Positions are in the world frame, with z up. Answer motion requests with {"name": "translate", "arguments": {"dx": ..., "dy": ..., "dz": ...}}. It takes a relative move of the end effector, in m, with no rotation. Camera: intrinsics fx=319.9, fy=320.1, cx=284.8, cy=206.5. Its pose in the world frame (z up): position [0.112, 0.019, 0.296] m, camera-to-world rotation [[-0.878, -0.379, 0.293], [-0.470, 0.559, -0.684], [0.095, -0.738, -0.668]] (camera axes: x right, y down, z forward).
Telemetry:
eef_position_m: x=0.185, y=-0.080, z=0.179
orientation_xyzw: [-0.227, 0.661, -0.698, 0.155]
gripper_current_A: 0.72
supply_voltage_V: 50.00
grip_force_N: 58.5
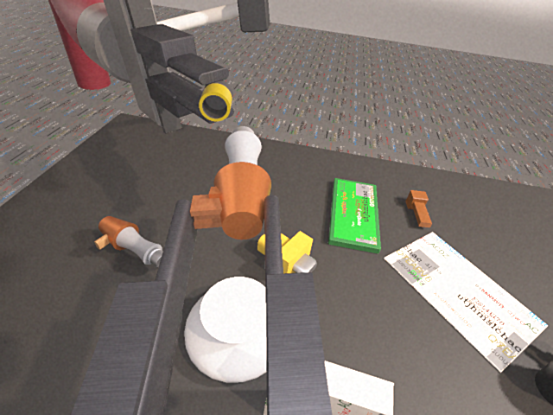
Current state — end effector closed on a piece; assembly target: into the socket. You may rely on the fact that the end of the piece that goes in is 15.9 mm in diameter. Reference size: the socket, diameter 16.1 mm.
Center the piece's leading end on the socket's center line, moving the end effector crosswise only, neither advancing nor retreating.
{"name": "translate", "arguments": {"dx": 0.016, "dy": 0.009, "dz": 0.018}}
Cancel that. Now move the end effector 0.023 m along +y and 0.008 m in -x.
{"name": "translate", "arguments": {"dx": -0.008, "dy": 0.023, "dz": 0.000}}
